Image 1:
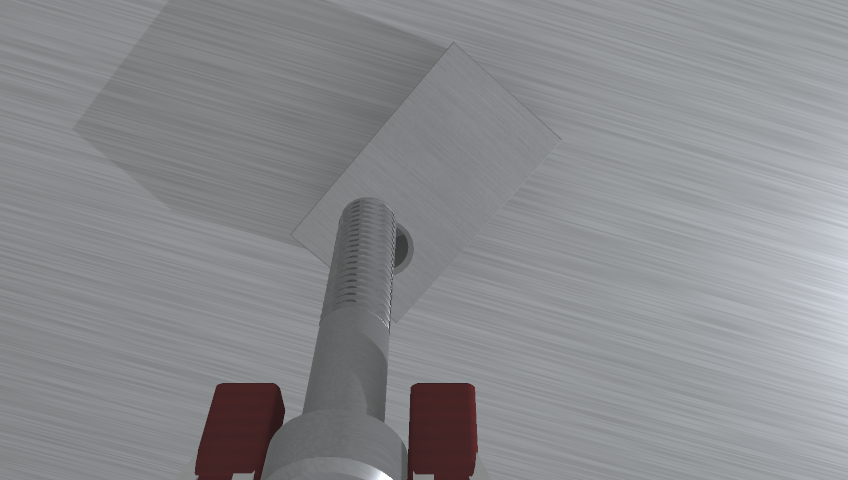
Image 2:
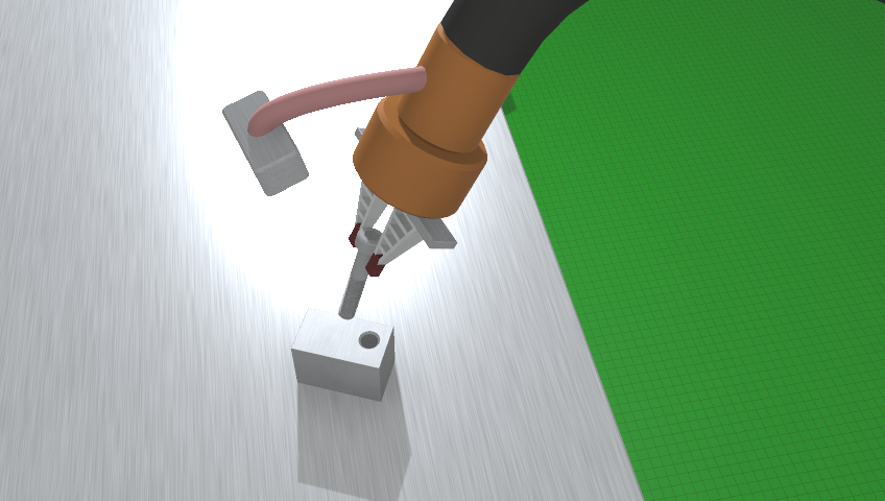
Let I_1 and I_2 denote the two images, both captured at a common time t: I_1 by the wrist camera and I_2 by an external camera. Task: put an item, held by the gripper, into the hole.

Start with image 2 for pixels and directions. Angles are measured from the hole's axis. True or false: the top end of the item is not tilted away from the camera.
False

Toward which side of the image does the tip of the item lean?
Left

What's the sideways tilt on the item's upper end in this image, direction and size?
Right, 17.0°

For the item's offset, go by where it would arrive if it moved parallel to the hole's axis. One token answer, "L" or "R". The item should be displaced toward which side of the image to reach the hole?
R

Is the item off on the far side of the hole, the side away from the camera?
No
